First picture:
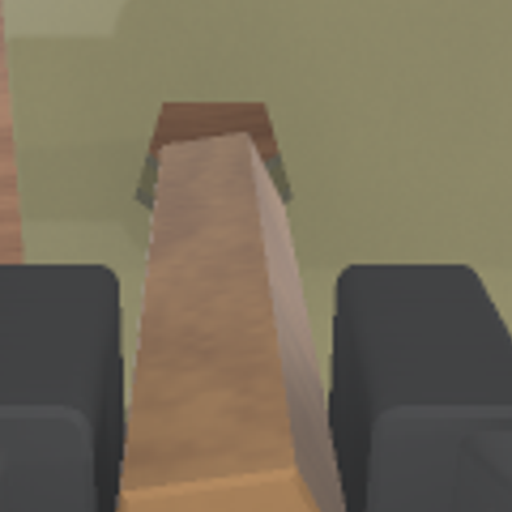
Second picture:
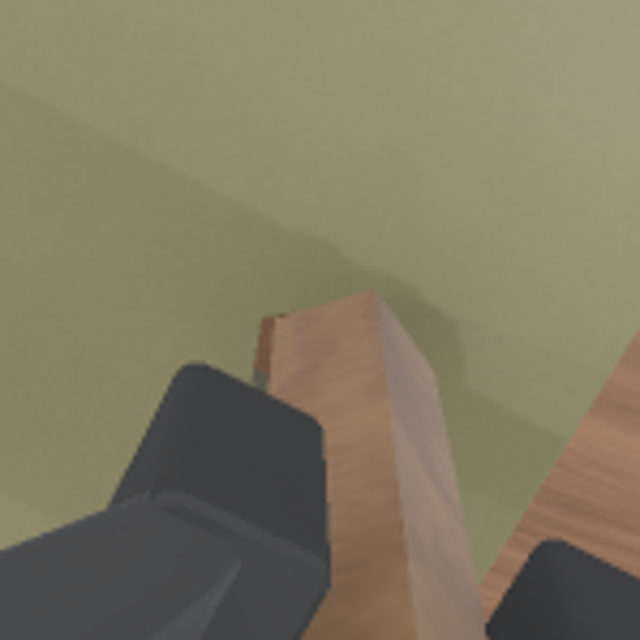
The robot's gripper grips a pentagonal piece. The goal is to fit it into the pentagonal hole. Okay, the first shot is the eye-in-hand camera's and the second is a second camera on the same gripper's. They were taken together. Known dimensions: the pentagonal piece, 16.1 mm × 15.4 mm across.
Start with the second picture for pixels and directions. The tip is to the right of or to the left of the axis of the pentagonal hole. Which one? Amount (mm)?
right, 1.3 mm
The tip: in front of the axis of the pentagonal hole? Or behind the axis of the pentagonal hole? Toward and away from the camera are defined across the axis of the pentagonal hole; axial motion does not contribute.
in front
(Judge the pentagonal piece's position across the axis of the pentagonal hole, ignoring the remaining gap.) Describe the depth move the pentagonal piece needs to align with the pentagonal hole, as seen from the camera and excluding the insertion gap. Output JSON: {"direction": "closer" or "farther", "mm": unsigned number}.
{"direction": "farther", "mm": 2.1}
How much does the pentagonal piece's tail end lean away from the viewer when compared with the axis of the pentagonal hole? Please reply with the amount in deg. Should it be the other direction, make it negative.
0
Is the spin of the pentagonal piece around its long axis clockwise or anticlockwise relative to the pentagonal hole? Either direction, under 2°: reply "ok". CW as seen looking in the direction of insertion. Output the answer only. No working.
anticlockwise
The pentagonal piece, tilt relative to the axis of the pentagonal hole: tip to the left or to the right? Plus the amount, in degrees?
right, 1°
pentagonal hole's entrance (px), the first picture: (213, 173)
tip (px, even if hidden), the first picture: (214, 195)
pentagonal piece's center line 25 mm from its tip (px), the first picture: (216, 267)
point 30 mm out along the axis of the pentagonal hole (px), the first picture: (213, 262)
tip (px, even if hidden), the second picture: (345, 368)
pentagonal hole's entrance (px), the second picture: (333, 388)
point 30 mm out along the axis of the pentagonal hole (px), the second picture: (342, 500)
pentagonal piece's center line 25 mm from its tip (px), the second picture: (350, 460)
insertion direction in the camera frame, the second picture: [0.01, -0.41, 0.91]
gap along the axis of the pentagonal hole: 0.8 mm
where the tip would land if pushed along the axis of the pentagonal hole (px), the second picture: (345, 366)
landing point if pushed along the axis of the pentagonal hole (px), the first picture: (214, 193)
